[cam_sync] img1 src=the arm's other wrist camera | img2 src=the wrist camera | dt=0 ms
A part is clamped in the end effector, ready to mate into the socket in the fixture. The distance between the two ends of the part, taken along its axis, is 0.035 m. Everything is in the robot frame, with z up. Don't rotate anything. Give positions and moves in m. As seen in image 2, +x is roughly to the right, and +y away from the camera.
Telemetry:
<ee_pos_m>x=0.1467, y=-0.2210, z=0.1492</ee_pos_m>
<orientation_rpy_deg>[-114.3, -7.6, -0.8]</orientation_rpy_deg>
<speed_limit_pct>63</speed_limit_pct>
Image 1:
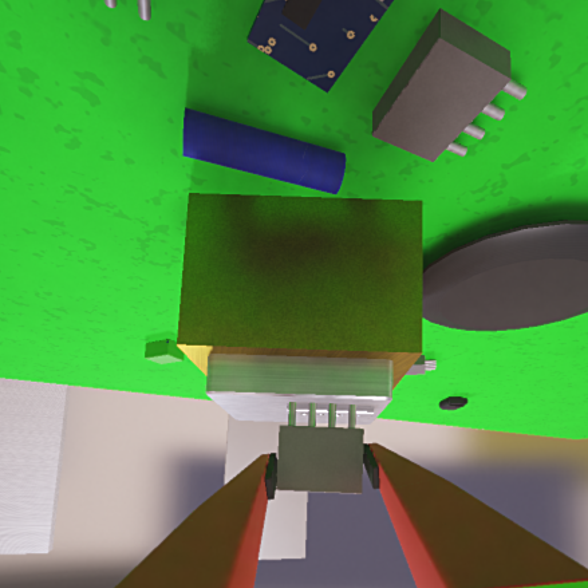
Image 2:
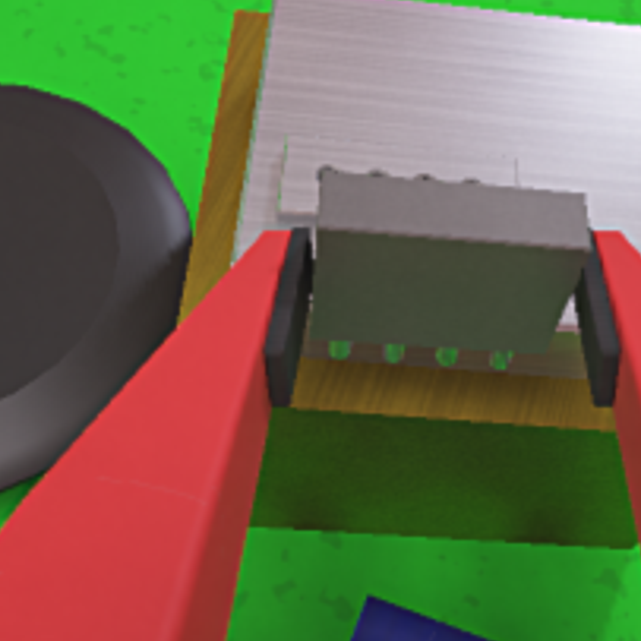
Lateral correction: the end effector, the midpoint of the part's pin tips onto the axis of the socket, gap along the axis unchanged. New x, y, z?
x=0.1438, y=-0.1880, z=0.1492
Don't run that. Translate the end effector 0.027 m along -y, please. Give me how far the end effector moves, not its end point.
x=0.0000, y=-0.0270, z=0.0000
